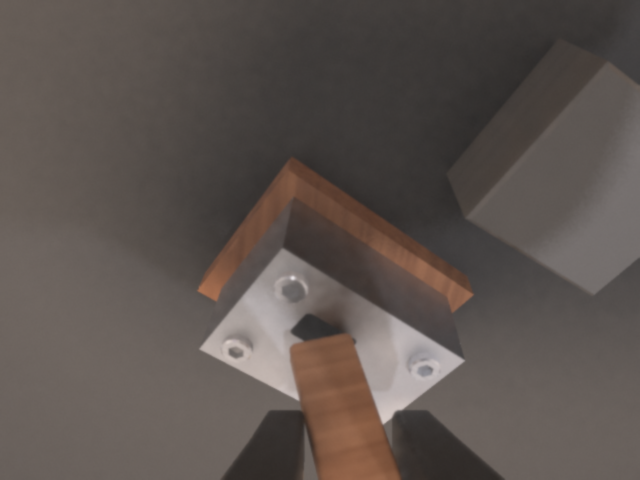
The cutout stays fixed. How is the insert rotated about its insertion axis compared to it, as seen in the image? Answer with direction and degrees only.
counterclockwise 36 degrees

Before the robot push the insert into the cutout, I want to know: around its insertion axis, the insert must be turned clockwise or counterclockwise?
Clockwise

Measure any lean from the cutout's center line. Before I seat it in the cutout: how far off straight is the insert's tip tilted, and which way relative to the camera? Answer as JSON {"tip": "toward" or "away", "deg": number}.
{"tip": "toward", "deg": 12}

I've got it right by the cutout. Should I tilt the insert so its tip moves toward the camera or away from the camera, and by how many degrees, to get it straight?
Tip away from the camera, 12°

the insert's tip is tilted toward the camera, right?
yes

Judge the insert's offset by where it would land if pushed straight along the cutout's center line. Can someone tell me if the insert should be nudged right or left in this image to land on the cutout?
It should be nudged right.

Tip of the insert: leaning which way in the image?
Left

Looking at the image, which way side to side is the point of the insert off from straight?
Left

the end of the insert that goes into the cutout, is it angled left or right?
left
